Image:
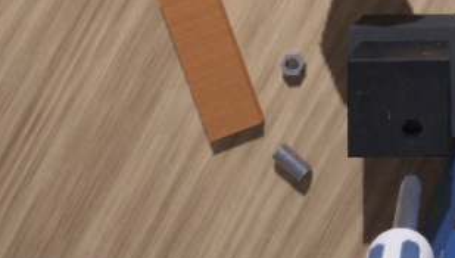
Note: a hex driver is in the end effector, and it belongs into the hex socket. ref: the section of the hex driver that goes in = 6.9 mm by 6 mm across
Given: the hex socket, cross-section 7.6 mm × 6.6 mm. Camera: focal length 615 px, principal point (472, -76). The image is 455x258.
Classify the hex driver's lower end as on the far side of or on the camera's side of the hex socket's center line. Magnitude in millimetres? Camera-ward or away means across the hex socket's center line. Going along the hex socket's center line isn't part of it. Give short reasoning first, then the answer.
Tip at (411, 184), hex socket at (412, 128)
Gap along the axis ≈ 5.5 mm
Pushed straight in, it lands at (412, 177)
Its miss has a component of 48.7 px away from the camera
Scale that way ≈ 2.92 px/mm
Offset = 48.7 / 2.92 = 16.7 mm
Answer: 16.7 mm to the far side
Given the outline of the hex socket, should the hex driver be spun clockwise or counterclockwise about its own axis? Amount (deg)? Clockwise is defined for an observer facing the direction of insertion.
1 degree counterclockwise
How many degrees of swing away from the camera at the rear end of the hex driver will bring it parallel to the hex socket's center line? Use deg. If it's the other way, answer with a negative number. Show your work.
Tip at (411, 184)
30 mm back along its center line: (405, 226)
If it were straight, that would be at (405, 226)
The difference has a component of 0.0 px away from the camera
At about 3.52 px/mm, that's 0.0 / 3.52 = 0.0 mm
Its rear end leans asin(0.0 / 30) = 0° that way
Answer: 0
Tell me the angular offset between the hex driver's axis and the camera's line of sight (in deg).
22
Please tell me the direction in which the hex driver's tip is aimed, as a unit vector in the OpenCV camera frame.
[-0.04, 0.02, 1.00]
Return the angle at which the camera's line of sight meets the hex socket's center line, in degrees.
17
